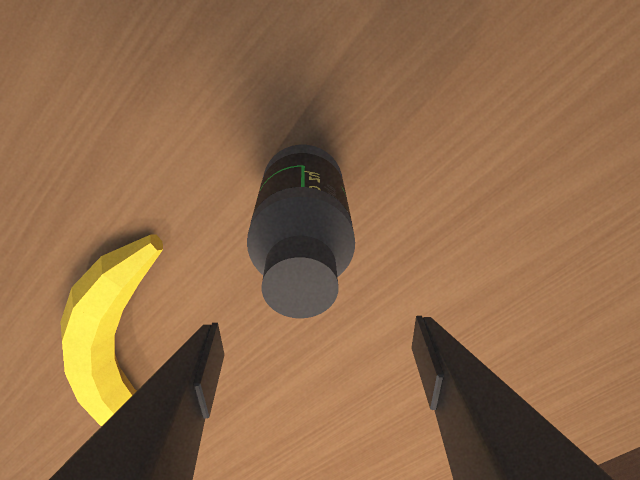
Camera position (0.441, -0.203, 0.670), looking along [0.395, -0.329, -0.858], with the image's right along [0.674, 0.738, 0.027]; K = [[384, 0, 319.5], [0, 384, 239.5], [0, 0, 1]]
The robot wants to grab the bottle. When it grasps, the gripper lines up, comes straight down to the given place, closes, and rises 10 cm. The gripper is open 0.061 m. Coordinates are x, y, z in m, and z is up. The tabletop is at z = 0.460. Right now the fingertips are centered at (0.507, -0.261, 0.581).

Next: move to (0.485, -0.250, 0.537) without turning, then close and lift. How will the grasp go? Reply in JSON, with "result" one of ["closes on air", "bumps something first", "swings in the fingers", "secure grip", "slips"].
{"result": "slips"}
